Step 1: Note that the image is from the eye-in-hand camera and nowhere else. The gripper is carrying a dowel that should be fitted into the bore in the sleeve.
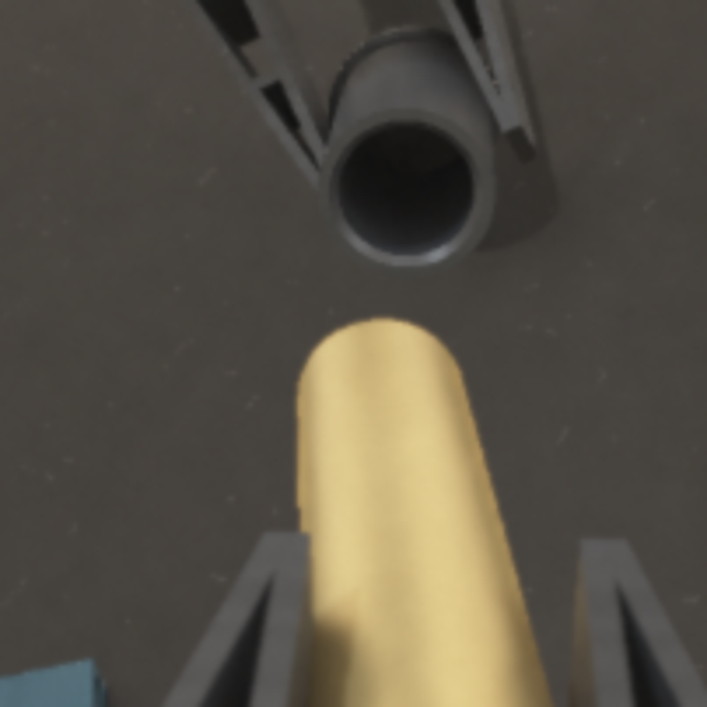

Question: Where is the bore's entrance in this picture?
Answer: (405, 194)

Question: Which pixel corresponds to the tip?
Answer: (380, 392)

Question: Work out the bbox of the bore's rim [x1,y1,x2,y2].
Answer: [337, 128, 474, 258]

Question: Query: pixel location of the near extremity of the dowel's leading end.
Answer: (387, 329)

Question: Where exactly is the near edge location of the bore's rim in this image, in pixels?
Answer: (413, 128)

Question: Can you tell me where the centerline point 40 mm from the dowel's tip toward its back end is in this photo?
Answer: (415, 632)

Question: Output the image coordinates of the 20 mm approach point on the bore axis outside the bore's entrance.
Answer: (399, 249)

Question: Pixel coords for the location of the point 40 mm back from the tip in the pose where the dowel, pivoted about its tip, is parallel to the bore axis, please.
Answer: (350, 659)

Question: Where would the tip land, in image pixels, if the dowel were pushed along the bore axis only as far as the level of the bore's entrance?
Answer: (407, 159)

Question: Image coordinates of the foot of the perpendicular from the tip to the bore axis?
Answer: (379, 440)

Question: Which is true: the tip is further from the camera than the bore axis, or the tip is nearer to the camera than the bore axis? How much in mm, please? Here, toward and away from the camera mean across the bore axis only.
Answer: Nearer, 4.2 mm

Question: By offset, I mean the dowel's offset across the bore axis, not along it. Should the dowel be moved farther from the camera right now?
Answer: Yes

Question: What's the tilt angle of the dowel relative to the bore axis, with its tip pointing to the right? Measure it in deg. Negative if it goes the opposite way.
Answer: -5

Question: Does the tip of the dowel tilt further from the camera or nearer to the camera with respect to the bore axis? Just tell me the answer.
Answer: Further

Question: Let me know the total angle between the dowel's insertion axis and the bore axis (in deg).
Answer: 6 degrees
